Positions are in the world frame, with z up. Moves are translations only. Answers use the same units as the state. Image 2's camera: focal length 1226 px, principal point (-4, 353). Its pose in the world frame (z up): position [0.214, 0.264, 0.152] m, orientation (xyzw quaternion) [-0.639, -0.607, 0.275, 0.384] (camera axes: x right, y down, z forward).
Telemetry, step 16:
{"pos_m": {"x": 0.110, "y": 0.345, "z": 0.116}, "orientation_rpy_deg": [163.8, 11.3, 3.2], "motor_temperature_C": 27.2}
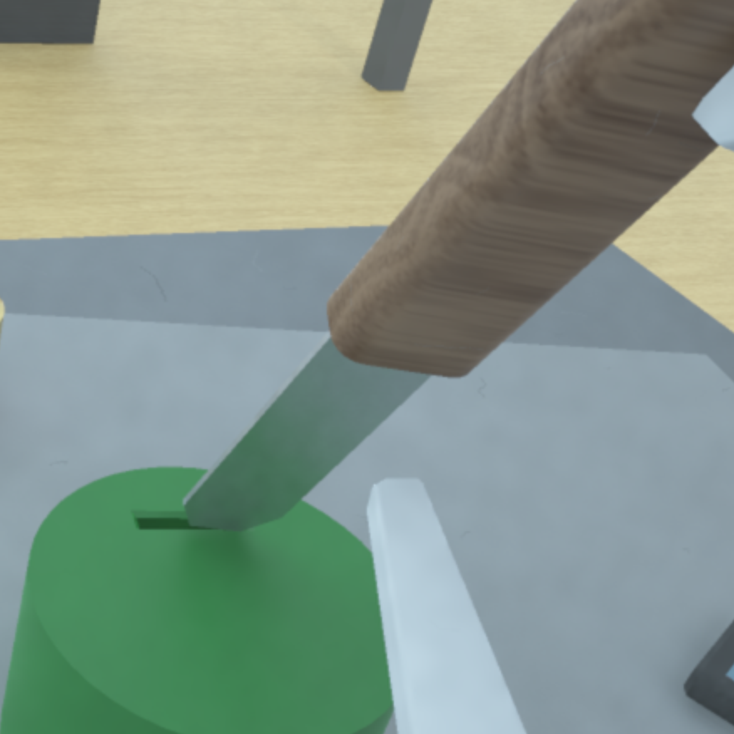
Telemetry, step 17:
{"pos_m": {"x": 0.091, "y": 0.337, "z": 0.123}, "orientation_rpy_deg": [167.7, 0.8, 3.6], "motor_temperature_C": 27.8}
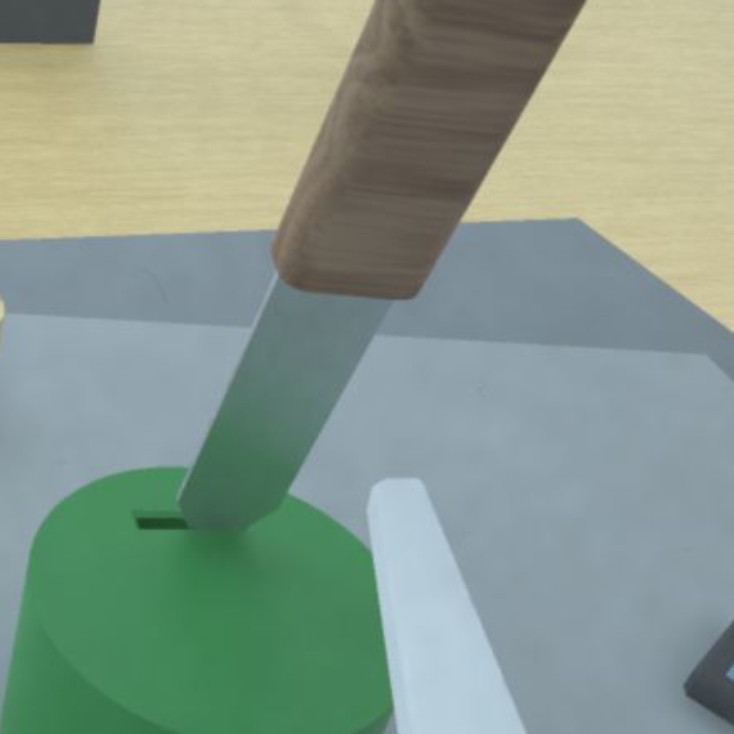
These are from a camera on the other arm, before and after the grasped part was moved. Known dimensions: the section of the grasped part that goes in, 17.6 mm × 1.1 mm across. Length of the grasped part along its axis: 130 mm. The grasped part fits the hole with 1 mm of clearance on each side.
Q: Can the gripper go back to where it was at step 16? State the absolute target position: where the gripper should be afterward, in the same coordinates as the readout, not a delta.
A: {"x": 0.110, "y": 0.345, "z": 0.116}

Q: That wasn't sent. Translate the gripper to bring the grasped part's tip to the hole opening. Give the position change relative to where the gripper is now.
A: {"x": -0.002, "y": -0.003, "z": 0.000}

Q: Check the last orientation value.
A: [167.7, 0.8, 3.6]
